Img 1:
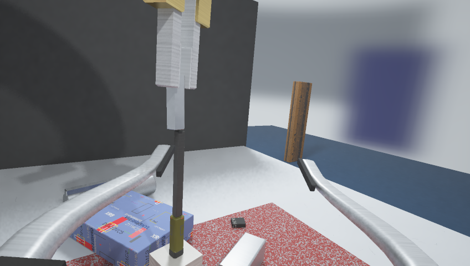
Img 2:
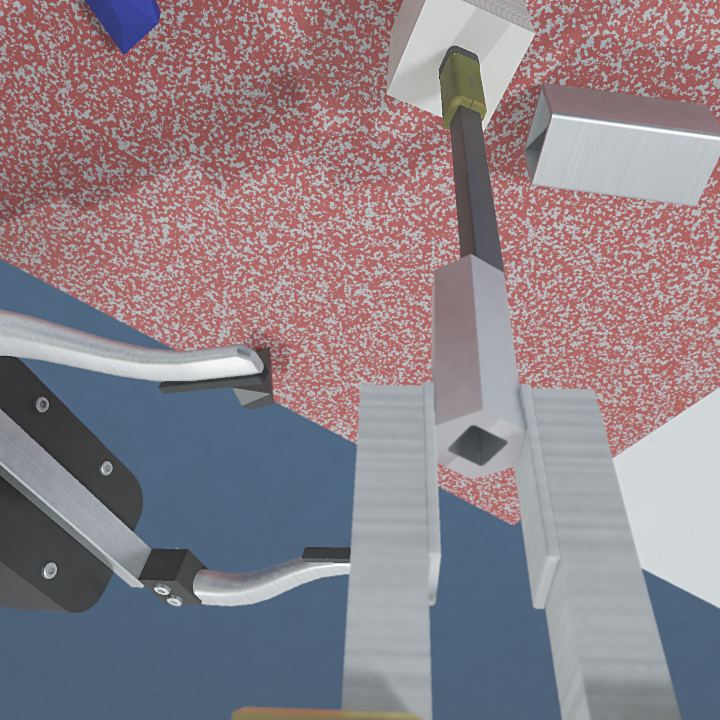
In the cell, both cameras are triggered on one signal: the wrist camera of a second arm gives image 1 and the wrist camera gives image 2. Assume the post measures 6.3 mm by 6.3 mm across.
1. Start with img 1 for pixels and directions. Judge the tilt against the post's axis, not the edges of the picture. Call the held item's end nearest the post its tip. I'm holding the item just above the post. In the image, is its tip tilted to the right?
Yes
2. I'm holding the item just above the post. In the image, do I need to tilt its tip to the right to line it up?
No
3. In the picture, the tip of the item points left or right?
right
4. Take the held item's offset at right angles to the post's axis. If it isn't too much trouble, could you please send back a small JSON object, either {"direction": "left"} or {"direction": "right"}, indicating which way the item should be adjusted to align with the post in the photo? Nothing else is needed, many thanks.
{"direction": "right"}
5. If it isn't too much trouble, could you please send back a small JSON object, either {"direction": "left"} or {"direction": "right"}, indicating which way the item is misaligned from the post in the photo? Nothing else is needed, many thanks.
{"direction": "left"}
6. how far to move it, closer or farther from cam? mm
farther, 2.4 mm
